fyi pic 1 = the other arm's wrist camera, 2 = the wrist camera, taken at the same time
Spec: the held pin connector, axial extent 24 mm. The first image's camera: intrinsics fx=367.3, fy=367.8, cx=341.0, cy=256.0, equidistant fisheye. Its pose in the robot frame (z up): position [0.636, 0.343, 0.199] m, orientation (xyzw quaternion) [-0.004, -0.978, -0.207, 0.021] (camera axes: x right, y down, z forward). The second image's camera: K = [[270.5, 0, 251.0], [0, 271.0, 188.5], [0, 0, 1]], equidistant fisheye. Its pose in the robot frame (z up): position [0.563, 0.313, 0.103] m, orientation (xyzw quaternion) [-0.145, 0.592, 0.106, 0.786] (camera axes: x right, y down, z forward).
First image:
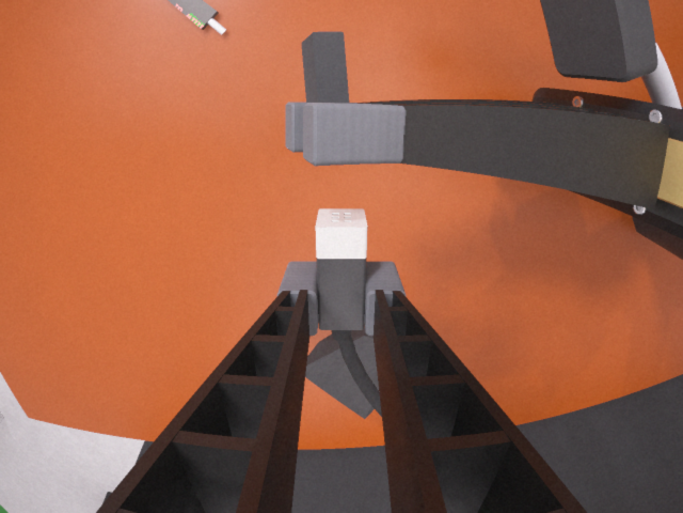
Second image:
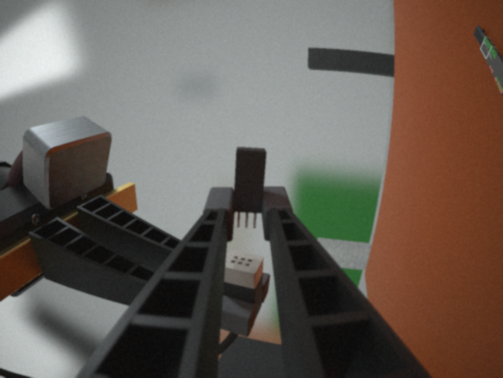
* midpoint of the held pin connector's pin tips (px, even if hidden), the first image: (331, 156)
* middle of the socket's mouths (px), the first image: (341, 217)
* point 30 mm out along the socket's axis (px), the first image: (341, 69)
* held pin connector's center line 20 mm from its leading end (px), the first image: (323, 57)
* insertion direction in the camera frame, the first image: [0.00, 0.92, 0.40]
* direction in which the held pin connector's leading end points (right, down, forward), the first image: [0.08, 0.93, 0.37]
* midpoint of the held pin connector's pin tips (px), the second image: (246, 225)
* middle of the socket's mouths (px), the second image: (241, 260)
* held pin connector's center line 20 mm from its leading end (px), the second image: (250, 163)
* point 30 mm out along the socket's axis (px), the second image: (241, 174)
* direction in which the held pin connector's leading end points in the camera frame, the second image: [-0.06, 0.95, 0.29]
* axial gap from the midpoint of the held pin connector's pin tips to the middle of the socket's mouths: 13 mm
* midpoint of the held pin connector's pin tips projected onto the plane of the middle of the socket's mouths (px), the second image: (246, 258)
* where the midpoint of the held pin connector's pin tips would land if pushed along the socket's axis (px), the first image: (331, 216)
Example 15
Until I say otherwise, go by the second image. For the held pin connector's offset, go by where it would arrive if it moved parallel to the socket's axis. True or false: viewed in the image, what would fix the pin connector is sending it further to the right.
False
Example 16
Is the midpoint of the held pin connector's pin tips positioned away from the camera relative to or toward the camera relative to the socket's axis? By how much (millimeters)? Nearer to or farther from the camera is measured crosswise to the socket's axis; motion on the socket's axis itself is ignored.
away, 2 mm
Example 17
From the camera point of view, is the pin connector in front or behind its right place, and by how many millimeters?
Behind, 2 mm
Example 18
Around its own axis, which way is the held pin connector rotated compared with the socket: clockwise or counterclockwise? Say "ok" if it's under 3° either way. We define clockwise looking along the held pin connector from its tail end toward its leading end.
counterclockwise
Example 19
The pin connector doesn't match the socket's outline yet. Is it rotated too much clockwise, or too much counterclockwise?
It's rotated too much counterclockwise.
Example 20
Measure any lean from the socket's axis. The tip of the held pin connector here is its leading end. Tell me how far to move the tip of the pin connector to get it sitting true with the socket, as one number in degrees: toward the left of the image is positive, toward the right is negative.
-3°
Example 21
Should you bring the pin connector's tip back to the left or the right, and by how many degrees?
The right, 3°
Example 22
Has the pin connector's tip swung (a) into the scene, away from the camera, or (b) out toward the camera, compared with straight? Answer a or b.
b
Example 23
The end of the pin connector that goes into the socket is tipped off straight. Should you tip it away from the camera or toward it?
away
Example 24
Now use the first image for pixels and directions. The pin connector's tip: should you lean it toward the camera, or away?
away
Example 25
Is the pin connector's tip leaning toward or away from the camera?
It's leaning toward the camera.
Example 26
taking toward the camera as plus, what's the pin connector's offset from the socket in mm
-1 mm
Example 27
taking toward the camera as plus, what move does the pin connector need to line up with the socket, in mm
+1 mm
